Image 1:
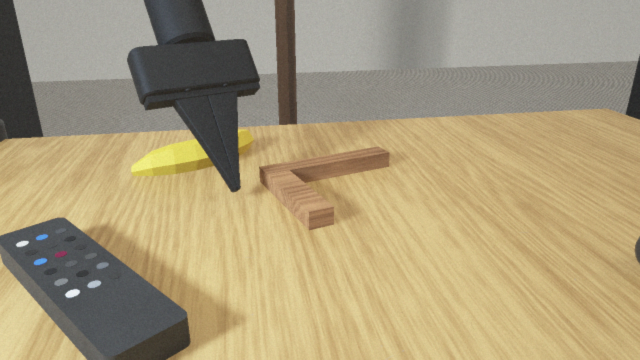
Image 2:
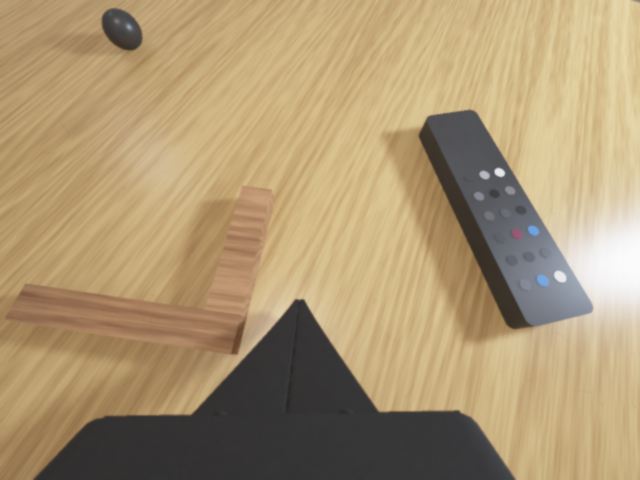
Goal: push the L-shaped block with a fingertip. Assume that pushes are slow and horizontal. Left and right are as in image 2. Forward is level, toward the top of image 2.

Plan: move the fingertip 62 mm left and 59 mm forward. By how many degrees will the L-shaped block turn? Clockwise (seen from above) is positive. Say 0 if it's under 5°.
-27

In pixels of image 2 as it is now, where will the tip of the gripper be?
(212, 218)
